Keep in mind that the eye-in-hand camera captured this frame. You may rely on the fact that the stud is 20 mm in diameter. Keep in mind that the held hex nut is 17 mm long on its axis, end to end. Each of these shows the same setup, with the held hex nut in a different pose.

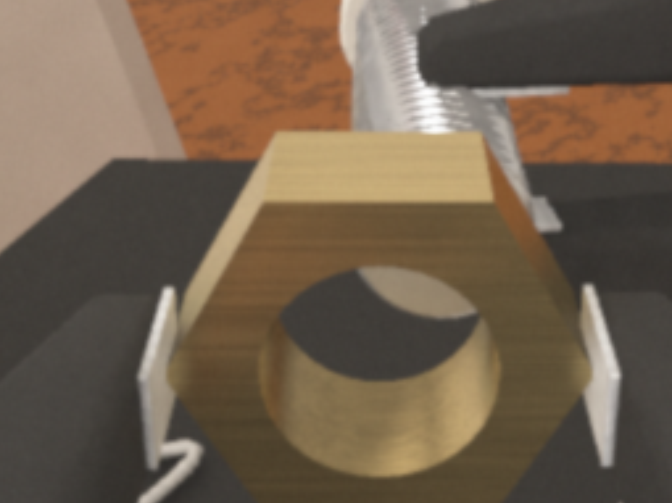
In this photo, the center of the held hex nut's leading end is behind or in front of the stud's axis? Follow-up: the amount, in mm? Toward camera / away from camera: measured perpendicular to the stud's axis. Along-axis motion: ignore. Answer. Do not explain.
0.2 mm behind
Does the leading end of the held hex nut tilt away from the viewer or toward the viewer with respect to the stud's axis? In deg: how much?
0 deg
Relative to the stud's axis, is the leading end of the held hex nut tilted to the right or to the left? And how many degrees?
0 deg
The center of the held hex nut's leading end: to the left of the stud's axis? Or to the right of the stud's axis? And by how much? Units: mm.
6.5 mm left
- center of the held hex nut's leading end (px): (379, 289)
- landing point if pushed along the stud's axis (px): (379, 243)
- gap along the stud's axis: 10.9 mm

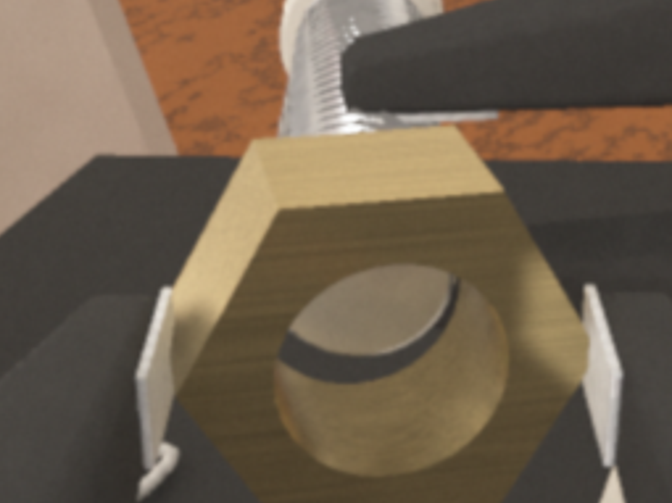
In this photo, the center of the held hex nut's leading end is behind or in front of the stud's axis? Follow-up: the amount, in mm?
0.1 mm behind
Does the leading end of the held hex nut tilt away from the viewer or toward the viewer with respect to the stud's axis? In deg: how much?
1 deg away
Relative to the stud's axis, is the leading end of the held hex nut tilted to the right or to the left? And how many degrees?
11 deg left
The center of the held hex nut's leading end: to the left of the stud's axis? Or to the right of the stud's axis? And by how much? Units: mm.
0.0 mm
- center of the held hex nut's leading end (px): (356, 290)
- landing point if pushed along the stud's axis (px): (357, 274)
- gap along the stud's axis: 3.7 mm

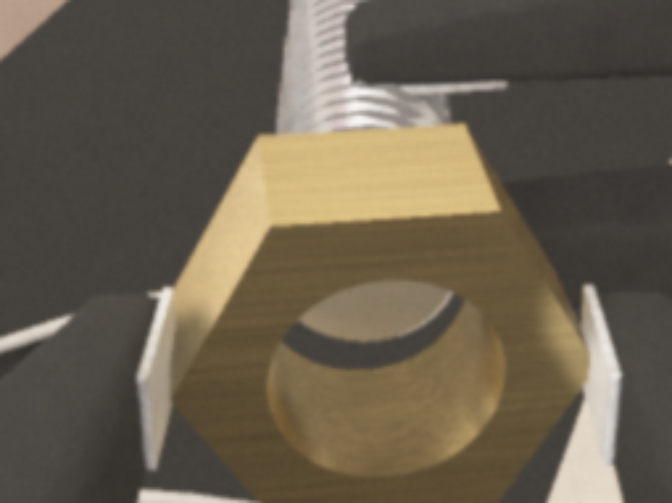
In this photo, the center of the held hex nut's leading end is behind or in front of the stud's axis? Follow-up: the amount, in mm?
0.0 mm
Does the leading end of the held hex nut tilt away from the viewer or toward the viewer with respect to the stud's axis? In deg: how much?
3 deg away
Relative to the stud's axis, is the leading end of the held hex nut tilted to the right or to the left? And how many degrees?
7 deg left
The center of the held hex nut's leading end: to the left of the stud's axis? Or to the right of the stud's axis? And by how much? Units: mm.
0.2 mm right
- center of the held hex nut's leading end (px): (364, 282)
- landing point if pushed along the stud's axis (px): (364, 265)
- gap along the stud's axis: 2.9 mm

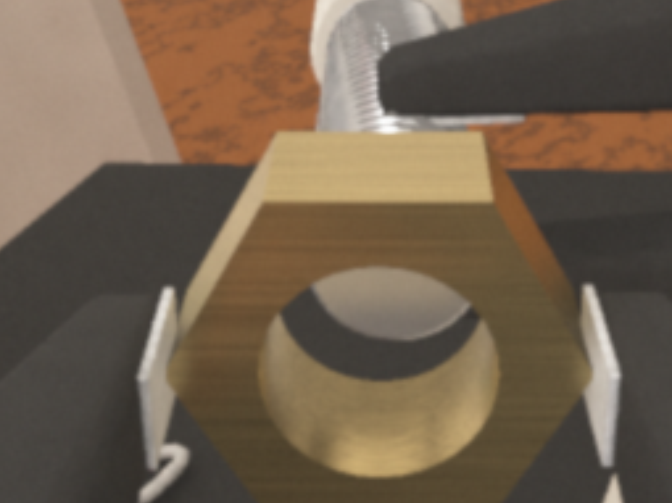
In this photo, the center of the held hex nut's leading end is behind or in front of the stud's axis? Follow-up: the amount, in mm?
3.9 mm in front
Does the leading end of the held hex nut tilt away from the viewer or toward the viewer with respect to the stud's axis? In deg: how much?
0 deg
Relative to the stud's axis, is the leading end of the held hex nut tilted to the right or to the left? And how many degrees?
1 deg right
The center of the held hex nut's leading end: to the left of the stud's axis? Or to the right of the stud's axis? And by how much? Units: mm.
1.6 mm left
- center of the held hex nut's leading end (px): (380, 289)
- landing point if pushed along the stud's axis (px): (380, 229)
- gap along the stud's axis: 14.4 mm

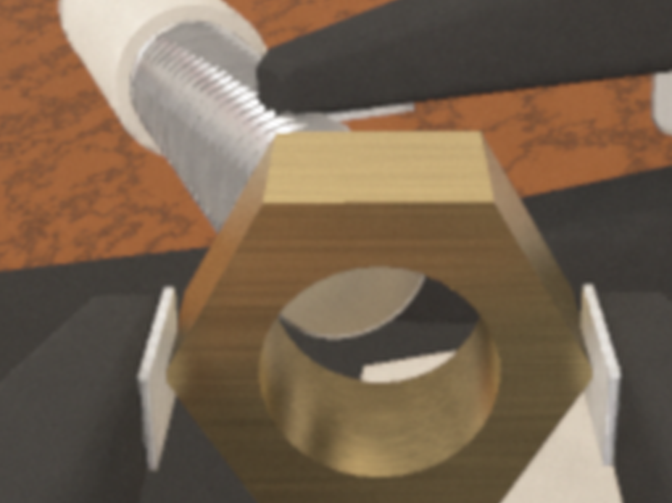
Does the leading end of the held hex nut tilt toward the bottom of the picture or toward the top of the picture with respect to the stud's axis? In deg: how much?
4 deg up
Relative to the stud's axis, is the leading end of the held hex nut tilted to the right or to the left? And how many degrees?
18 deg right
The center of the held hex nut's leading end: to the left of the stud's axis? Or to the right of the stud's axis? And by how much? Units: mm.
0.1 mm right
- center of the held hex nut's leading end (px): (379, 289)
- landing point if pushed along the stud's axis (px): (347, 253)
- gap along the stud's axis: 10.4 mm

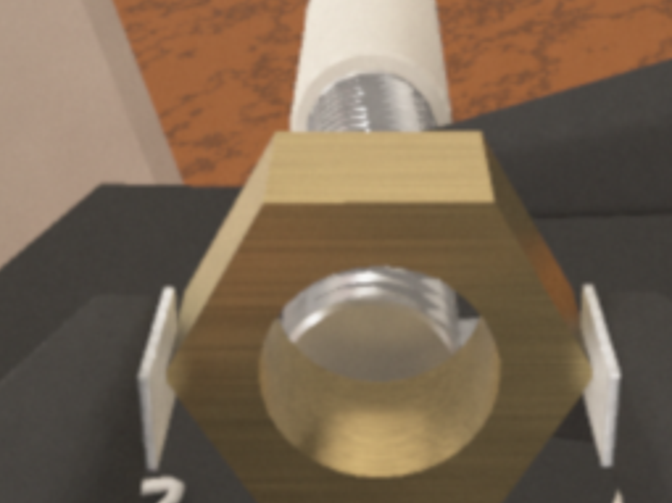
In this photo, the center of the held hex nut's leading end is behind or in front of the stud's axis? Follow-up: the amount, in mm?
12.9 mm in front
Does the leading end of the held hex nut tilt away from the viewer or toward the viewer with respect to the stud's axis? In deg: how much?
0 deg
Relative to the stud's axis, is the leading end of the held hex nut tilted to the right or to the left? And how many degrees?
0 deg
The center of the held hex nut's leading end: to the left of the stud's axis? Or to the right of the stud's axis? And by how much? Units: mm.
0.9 mm right
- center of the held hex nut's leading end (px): (379, 289)
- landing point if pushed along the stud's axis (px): (379, 270)
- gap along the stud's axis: 4.1 mm

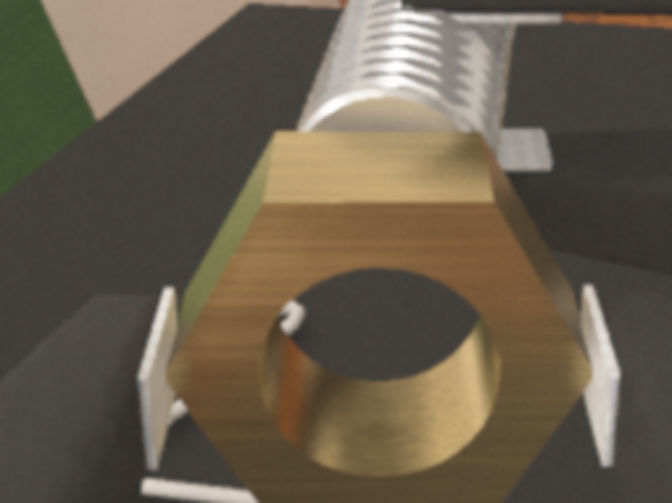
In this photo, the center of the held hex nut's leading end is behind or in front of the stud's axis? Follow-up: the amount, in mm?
9.5 mm behind
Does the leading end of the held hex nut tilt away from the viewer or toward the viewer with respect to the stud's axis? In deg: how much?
8 deg away
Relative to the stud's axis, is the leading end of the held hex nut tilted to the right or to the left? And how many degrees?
6 deg left
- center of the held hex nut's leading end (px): (379, 289)
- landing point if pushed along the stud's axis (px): (383, 272)
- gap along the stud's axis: 3.1 mm

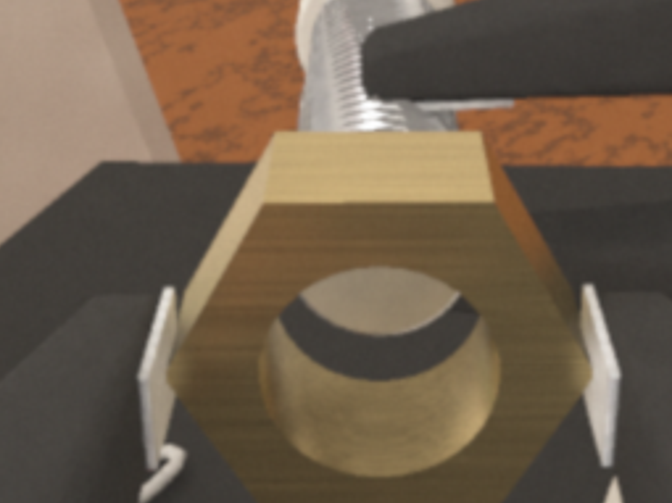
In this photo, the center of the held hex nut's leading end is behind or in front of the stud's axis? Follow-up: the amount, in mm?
0.0 mm
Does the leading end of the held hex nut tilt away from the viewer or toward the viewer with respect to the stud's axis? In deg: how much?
0 deg
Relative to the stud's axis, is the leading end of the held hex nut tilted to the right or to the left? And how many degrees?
0 deg
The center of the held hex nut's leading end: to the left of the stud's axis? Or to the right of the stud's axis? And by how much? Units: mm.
0.0 mm
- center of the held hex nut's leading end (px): (379, 289)
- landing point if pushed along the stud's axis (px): (378, 254)
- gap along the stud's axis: 8.1 mm
